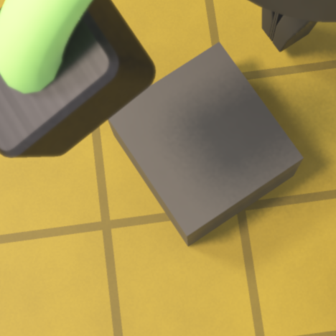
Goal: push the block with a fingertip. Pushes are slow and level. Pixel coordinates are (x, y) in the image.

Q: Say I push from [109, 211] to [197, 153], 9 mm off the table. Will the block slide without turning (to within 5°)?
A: Yes
